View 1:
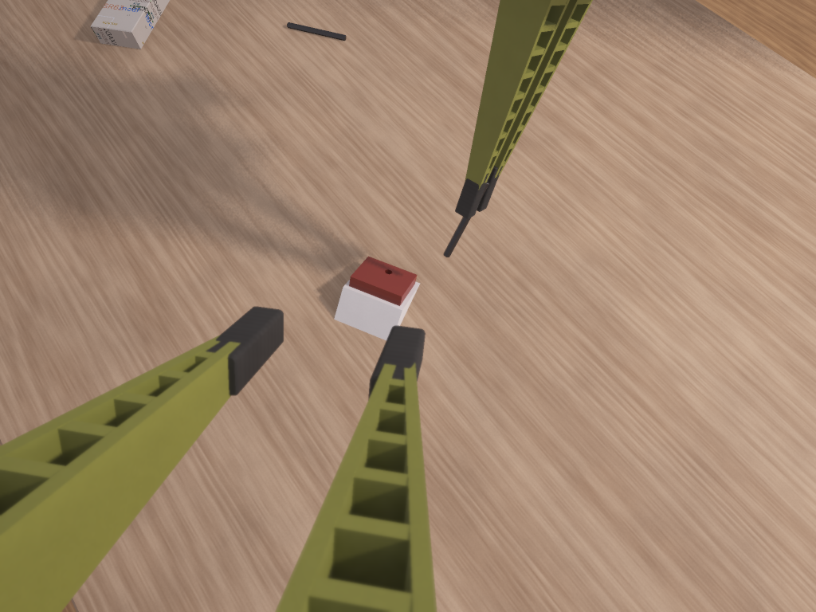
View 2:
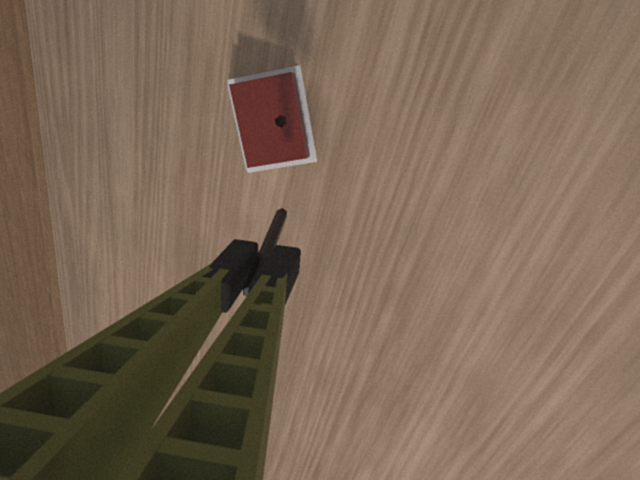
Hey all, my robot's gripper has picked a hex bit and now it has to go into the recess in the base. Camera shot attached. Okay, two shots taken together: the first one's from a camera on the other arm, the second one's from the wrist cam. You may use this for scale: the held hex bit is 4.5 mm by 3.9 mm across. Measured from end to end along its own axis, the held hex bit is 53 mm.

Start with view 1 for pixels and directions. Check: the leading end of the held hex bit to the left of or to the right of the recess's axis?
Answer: Right
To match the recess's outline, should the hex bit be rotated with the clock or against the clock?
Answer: against
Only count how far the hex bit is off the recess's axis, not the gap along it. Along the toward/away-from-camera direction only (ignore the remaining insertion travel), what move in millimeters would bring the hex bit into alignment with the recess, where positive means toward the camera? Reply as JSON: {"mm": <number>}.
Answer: {"mm": -7}
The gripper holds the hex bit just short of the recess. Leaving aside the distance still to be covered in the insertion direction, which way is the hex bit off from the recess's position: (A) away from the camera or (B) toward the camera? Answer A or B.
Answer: B
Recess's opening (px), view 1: [388, 271]
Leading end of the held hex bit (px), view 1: [446, 255]
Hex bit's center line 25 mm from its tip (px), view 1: [464, 222]
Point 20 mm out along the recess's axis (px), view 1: [393, 245]
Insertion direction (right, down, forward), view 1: [-0.18, 0.76, 0.63]
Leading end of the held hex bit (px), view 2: [282, 213]
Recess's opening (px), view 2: [280, 121]
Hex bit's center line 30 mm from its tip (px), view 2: [266, 251]
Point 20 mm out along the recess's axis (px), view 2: [268, 123]
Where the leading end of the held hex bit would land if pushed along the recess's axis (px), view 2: [296, 198]
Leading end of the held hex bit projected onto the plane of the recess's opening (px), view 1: [436, 290]
